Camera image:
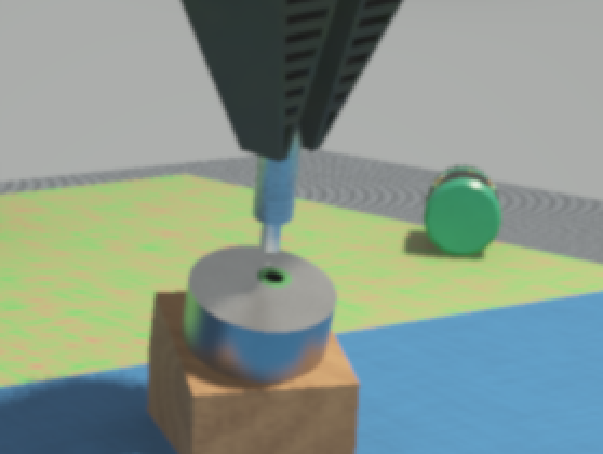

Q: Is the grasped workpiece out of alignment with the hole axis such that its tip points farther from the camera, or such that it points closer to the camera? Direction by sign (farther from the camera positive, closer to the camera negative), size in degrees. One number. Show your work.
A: Tip at [268, 250]
20 mm back along its center line: [275, 184]
If it were straight, that would be at [279, 185]
The difference has a component of 0.5 px farther from the camera
At about 1.93 px/mm, that's 0.5 / 1.93 = 0.3 mm
Its back end leans asin(0.3 / 20) = 1° that way, so its tip points closer to the camera
=> -1
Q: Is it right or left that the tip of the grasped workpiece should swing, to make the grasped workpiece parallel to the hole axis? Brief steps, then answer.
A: Tip at [268, 250]
20 mm back along its center line: [275, 184]
If it were straight, that would be at [279, 185]
The difference has a component of 4.2 px left
At about 3.86 px/mm, that's 4.2 / 3.86 = 1.1 mm
Its back end leans asin(1.1 / 20) = 3° that way, so its tip points right
=> Left
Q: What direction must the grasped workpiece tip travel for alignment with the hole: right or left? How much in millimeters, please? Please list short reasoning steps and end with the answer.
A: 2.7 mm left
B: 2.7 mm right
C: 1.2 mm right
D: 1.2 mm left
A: Tip at [268, 250], hole at [274, 277]
Gap along the axis ≈ 8.0 mm
Pushed straight in, it lands at [264, 274]
Its miss has a component of 9.9 px left
Scale that way ≈ 3.68 px/mm
Offset = 9.9 / 3.68 = 2.7 mm
=> B
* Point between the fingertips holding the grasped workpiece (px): [280, 149]
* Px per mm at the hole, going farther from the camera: 2.0
